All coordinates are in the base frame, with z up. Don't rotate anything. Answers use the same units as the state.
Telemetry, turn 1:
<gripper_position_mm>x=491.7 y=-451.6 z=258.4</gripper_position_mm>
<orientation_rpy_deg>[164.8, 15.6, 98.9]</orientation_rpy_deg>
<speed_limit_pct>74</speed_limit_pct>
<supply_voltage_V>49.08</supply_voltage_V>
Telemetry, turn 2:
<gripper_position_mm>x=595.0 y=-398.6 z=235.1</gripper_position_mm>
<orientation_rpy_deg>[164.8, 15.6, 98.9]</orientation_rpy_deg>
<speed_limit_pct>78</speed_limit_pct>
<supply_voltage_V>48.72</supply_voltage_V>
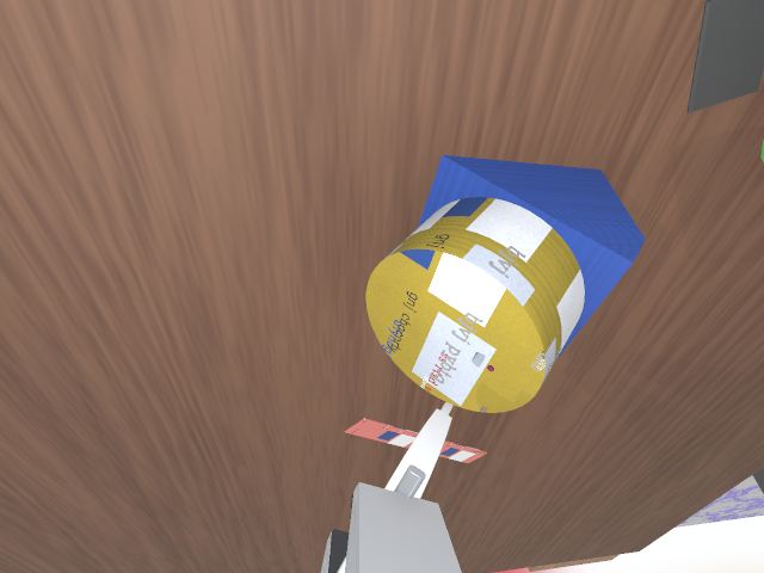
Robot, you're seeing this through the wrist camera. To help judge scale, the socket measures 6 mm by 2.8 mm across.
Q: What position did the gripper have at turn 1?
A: x=491.7 y=-451.6 z=258.4
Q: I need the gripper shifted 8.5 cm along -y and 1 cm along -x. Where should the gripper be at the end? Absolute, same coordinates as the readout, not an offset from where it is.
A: x=585.0 y=-483.6 z=235.1
